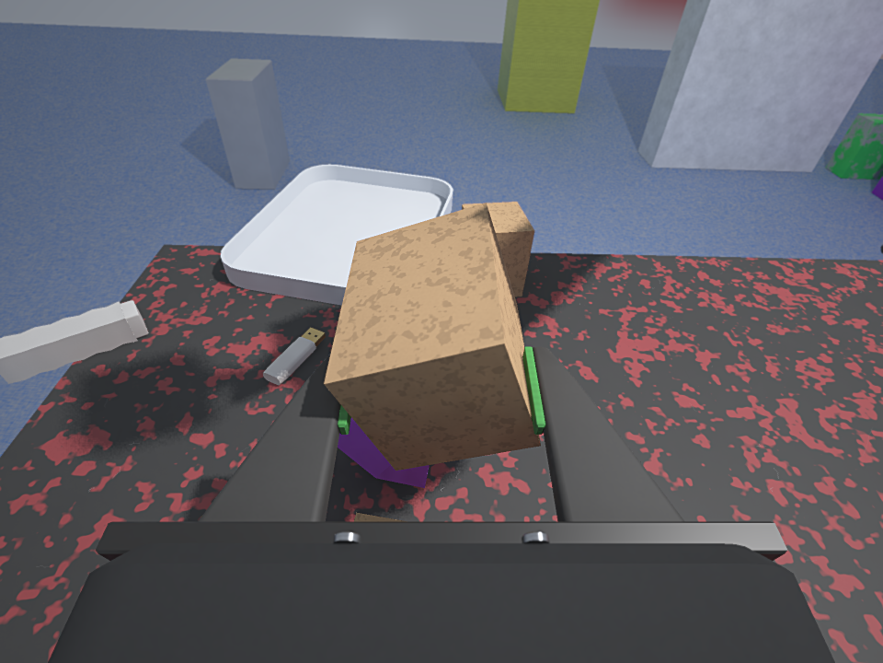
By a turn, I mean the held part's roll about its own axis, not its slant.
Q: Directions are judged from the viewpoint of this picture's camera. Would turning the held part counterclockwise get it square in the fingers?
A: no
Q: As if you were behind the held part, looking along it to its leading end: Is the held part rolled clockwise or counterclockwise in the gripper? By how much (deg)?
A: counterclockwise, 19°
